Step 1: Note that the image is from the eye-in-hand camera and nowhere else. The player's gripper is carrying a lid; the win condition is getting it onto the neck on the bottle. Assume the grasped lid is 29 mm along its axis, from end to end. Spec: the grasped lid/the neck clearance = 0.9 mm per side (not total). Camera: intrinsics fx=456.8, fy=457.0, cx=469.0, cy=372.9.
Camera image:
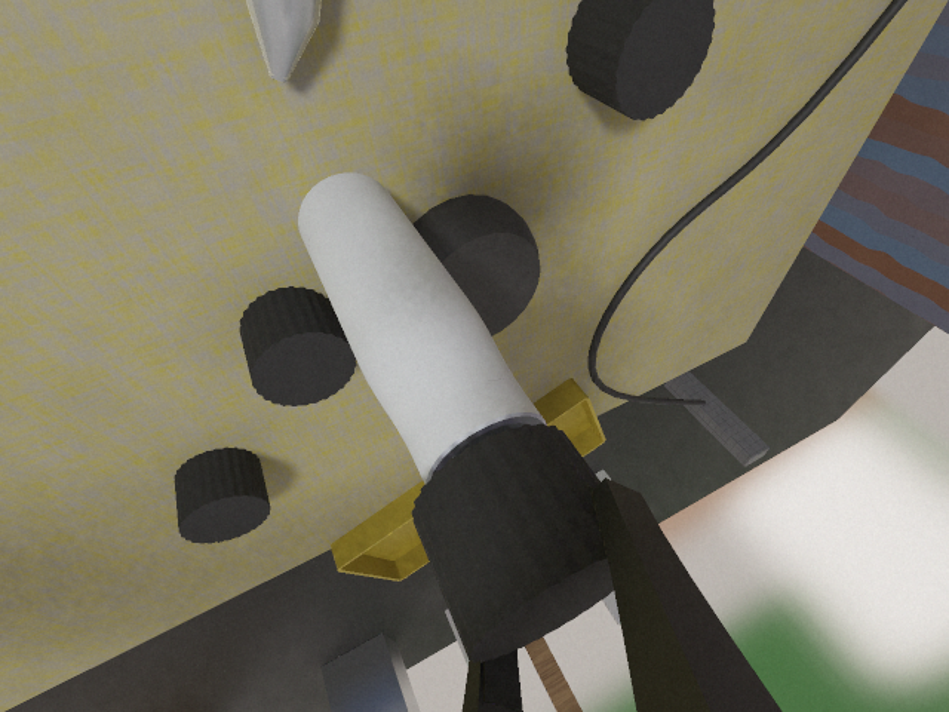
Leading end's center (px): [493, 482]
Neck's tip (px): [490, 460]
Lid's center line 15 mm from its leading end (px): [526, 541]
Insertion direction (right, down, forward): [-0.44, -0.68, 0.58]
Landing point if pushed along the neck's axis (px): [483, 464]
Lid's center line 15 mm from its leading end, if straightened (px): [527, 542]
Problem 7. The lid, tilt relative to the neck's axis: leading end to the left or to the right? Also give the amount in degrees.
Right, 1°
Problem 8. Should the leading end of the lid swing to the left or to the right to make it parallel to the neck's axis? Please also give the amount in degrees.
Left, 1°
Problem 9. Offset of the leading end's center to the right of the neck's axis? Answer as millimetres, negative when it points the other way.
-1.9
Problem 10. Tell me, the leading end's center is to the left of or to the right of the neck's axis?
Left
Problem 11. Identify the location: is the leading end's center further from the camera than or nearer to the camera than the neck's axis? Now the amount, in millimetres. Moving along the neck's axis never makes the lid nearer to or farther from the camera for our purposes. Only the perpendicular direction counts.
Further, 0.1 mm
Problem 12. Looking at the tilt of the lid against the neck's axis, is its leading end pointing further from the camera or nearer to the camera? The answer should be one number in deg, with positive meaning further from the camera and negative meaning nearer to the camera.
2
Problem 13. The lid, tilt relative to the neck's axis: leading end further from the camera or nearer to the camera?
Further
